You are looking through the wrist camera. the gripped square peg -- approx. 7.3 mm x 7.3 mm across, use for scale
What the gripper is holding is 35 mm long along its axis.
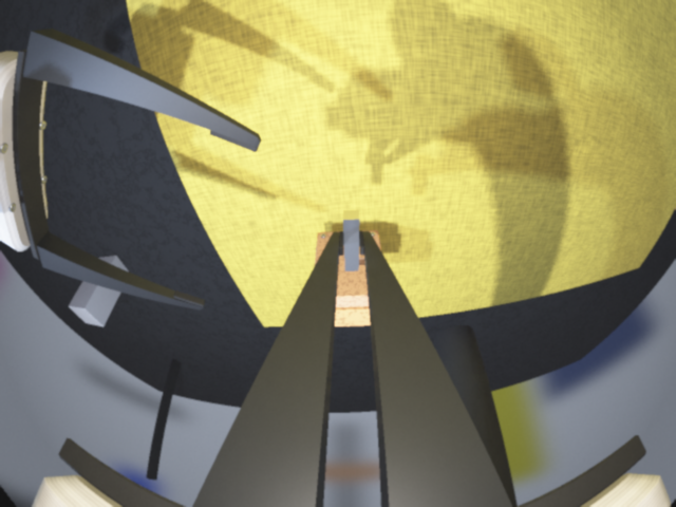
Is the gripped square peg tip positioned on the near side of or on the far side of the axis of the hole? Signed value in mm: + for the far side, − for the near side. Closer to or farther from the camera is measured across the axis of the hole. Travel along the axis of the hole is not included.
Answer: -40.8
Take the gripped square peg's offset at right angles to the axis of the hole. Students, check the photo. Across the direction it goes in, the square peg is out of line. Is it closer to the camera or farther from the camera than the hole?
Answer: Closer
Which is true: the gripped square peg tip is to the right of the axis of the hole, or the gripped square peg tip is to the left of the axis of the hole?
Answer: Left
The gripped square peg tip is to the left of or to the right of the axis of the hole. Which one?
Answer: Left
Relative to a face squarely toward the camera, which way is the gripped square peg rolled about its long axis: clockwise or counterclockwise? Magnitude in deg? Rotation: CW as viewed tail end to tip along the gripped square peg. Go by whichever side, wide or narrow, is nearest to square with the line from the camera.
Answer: Unclear from this view: probably between 30° clockwise and 6° counterclockwise. I'd look again from closer, or from another side.
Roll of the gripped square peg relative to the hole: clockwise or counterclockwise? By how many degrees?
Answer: Hard to tell from this view: somewhere between 19° clockwise and 17° counterclockwise. I'd look again from closer, or from another side.
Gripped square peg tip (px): [351, 266]
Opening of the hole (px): [359, 261]
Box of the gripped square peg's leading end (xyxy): [345, 261, 358, 271]
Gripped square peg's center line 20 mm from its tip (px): [351, 238]
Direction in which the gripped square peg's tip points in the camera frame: [0.03, 0.74, 0.67]
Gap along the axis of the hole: 39.4 mm
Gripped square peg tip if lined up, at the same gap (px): [359, 220]
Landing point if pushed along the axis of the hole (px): [352, 306]
